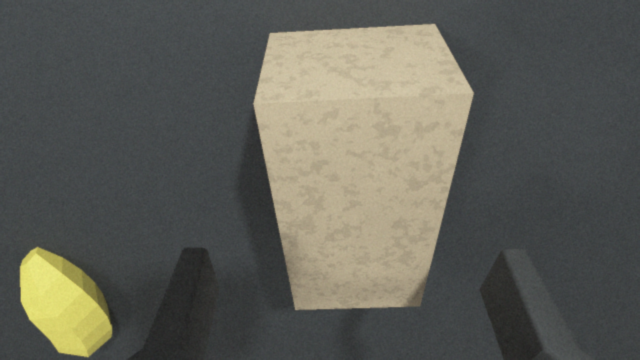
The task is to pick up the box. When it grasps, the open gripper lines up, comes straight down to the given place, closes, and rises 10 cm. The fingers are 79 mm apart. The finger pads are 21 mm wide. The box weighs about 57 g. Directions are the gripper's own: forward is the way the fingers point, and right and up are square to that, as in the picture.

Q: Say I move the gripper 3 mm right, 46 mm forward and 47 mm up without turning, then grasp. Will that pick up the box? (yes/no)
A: yes

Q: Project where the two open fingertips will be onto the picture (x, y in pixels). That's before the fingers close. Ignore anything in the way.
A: (227, 42) and (500, 44)

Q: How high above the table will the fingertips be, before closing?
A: 15 mm

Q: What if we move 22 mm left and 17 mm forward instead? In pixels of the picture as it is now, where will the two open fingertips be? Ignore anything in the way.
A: (155, 225) and (403, 226)

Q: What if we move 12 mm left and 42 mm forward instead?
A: (203, 170) and (418, 172)

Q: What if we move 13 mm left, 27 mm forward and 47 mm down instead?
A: (215, 277) and (402, 278)

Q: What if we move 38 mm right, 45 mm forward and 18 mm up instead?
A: (344, 127) and (575, 129)
